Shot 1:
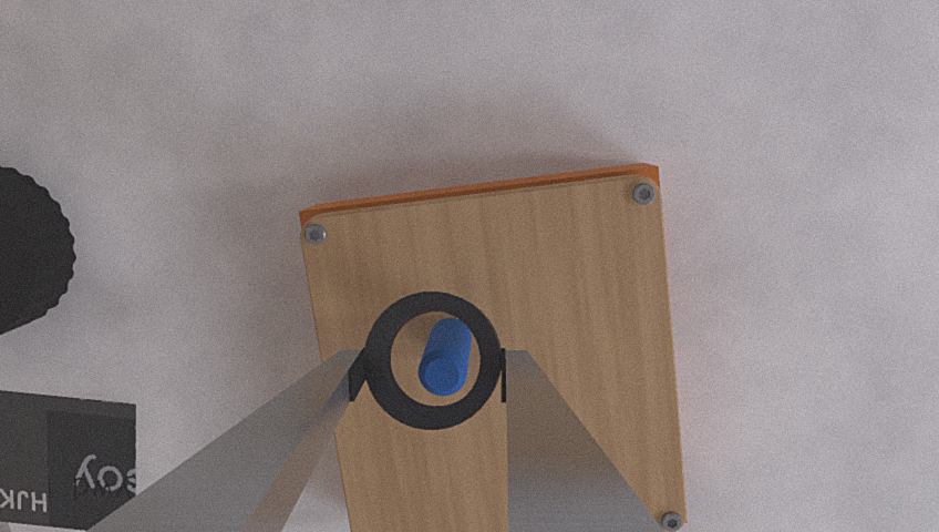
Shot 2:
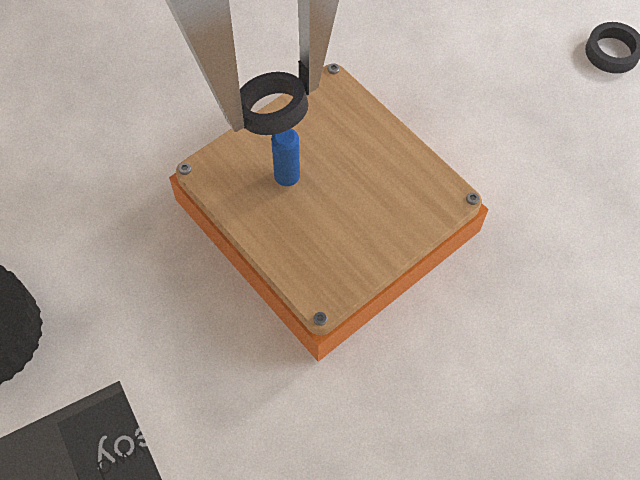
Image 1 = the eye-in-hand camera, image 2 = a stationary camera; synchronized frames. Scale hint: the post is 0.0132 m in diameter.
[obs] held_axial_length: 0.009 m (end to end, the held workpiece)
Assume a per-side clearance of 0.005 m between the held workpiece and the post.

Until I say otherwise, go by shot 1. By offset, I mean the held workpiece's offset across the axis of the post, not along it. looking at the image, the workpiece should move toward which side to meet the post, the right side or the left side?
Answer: the right side
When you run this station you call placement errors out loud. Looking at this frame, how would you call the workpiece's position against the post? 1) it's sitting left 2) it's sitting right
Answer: 1
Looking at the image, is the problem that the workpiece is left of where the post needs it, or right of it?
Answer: It's left of it.
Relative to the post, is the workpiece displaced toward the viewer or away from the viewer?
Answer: Toward the viewer
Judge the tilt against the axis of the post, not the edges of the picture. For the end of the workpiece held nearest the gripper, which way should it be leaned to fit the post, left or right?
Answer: right
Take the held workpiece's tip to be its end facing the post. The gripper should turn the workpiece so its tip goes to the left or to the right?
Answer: So the tip goes to the left.
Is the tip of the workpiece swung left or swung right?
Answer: It's swung right.
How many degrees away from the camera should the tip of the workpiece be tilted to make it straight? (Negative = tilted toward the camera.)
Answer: -14.4°
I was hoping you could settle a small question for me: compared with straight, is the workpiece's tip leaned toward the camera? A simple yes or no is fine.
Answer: No
